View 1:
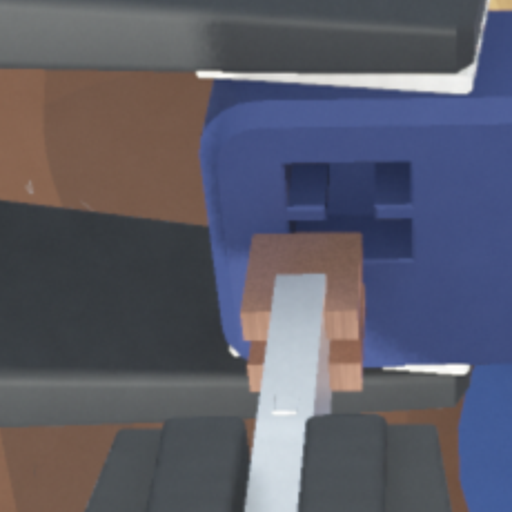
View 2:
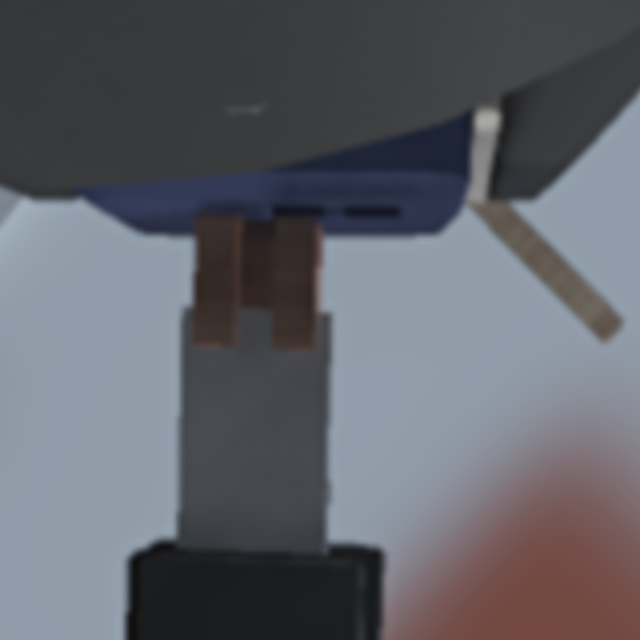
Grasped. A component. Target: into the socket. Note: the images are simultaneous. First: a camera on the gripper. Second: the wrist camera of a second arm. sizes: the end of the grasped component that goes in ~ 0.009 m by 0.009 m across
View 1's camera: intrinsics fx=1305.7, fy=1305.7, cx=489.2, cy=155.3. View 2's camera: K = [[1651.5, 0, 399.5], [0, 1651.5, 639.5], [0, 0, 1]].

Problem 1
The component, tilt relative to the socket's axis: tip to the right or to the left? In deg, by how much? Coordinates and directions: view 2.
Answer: right, 2 degrees
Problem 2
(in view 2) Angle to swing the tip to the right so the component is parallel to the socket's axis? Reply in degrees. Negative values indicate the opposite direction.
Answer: -2
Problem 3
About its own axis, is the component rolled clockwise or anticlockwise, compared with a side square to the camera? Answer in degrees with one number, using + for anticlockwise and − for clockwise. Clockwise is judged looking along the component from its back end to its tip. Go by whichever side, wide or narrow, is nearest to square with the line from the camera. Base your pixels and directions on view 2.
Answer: +5
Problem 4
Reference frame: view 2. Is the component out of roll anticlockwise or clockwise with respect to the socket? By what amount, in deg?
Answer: 0 degrees
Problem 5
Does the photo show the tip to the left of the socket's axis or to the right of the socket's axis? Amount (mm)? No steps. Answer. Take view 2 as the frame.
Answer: left, 5 mm
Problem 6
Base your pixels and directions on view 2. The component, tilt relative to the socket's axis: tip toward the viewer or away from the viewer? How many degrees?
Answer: away, 1 degree
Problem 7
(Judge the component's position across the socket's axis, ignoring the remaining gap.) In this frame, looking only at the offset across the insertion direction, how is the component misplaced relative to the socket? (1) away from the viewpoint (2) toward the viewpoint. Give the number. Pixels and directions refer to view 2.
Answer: 2
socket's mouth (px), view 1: (350, 214)
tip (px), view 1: (311, 271)
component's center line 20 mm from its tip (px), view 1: (292, 456)
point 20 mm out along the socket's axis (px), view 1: (341, 386)
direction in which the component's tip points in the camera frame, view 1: [-0.04, -0.61, 0.79]
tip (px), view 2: (261, 221)
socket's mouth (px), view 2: (333, 213)
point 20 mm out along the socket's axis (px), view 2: (334, 473)
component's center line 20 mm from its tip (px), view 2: (254, 488)
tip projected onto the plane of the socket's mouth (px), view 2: (261, 208)
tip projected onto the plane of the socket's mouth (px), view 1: (311, 263)
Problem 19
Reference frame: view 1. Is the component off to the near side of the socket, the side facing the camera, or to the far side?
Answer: far
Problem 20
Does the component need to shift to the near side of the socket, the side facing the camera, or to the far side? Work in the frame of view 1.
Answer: near
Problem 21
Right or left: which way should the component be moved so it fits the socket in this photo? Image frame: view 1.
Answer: right
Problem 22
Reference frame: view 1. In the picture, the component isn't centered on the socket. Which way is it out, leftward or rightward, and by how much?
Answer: Leftward, 3 mm
